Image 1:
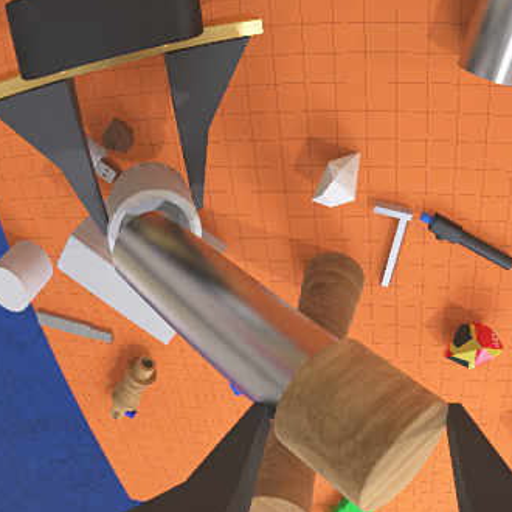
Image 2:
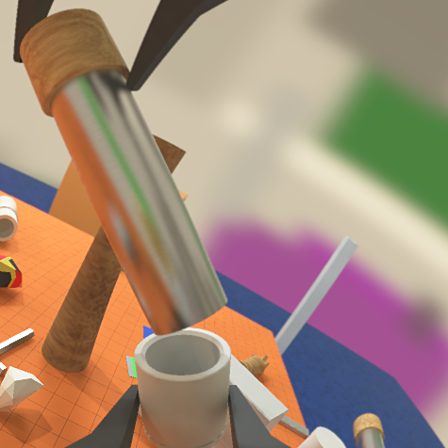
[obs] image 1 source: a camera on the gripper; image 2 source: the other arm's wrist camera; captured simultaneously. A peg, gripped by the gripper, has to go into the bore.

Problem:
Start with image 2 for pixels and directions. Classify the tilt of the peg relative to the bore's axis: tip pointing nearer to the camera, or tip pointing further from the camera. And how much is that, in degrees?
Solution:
nearer, 13 degrees
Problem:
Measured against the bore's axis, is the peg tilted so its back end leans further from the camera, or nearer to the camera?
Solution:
further
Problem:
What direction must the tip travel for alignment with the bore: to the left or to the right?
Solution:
left
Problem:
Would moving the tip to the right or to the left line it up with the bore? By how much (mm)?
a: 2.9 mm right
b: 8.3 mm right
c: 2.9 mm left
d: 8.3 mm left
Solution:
c
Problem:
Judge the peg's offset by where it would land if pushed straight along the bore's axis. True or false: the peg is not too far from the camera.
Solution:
True
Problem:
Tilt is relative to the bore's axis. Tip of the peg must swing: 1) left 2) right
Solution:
1
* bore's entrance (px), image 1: [154, 235]
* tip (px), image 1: [147, 247]
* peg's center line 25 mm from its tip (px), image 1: [185, 280]
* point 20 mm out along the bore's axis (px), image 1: [158, 257]
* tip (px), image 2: [190, 315]
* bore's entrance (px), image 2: [182, 350]
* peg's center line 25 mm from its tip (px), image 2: [158, 248]
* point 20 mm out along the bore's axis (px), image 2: [181, 301]
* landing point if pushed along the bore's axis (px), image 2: [190, 355]
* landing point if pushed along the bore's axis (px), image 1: [144, 229]
